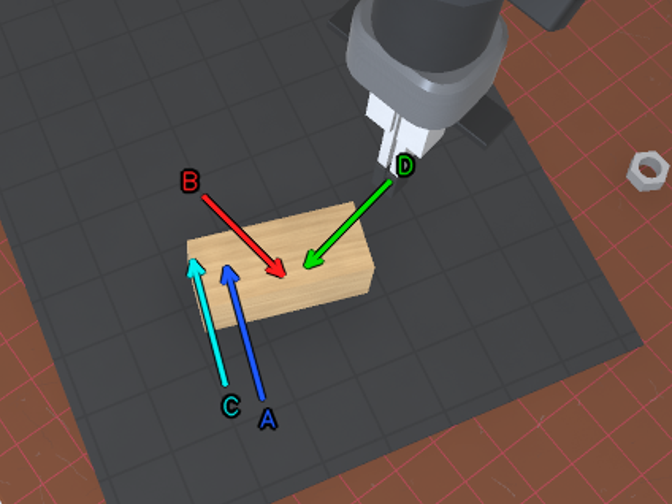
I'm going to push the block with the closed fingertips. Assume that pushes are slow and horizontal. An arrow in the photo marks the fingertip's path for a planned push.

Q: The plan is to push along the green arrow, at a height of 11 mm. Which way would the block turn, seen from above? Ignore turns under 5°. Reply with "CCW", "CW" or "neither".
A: CW
